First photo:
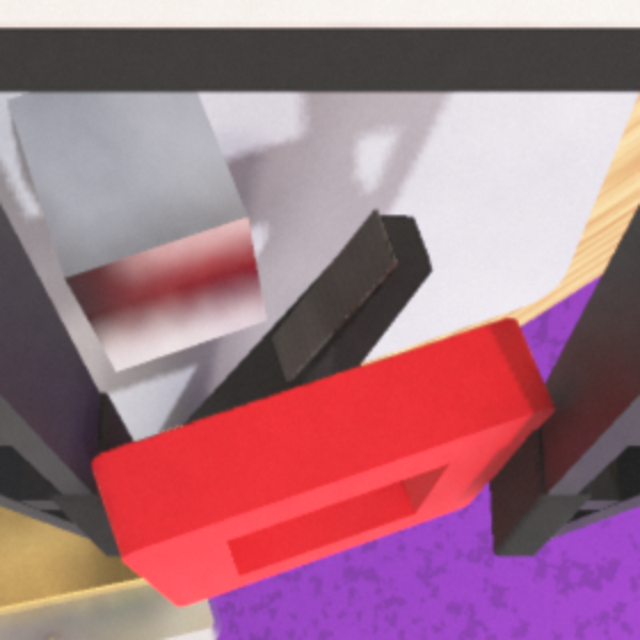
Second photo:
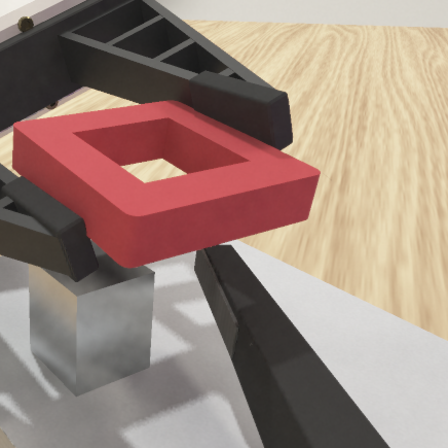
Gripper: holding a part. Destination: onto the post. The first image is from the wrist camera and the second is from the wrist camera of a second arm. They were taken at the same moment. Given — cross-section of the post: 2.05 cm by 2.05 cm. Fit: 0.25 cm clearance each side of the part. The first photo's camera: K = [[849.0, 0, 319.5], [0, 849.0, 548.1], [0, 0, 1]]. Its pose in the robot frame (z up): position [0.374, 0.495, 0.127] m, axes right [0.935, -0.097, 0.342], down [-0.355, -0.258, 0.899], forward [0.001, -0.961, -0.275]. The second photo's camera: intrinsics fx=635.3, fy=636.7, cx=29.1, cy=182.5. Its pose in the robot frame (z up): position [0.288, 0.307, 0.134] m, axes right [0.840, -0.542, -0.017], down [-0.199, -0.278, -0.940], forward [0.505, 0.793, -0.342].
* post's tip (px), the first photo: [176, 301]
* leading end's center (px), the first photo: [304, 449]
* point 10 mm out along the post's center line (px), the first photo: [202, 373]
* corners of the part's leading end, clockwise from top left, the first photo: [84, 457], [522, 311], [441, 444], [157, 543]
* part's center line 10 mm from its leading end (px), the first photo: [332, 524]
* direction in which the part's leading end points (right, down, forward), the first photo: [-0.34, -0.93, 0.15]
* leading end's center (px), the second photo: [151, 191]
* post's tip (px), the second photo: [90, 264]
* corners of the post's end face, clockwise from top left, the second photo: [28, 257], [100, 238], [155, 271], [76, 296]
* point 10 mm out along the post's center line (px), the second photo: [90, 224]
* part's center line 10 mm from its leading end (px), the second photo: [157, 147]
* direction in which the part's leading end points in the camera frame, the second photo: [-0.04, 0.90, 0.44]
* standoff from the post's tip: 19.1 mm
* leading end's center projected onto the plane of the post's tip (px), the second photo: [147, 272]
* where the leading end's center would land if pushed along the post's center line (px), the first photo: [254, 321]
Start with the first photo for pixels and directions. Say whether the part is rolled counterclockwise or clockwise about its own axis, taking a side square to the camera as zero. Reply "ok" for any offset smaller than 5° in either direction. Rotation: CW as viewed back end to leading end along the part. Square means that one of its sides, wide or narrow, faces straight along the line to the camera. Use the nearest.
clockwise
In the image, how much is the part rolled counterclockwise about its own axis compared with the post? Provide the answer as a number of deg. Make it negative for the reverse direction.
-2
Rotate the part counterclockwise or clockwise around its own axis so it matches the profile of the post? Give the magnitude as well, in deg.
counterclockwise, 2°
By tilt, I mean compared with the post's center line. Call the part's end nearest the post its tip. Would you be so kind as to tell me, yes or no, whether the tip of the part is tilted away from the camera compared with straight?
No
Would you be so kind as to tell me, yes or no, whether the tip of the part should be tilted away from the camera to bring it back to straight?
Yes
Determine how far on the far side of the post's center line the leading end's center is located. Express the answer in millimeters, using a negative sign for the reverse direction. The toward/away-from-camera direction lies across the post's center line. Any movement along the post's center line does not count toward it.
+10.0
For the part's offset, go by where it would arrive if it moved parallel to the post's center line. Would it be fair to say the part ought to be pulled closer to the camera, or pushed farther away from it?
pulled
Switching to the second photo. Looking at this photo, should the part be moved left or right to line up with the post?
It should be moved left.
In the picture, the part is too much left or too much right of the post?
Too much right
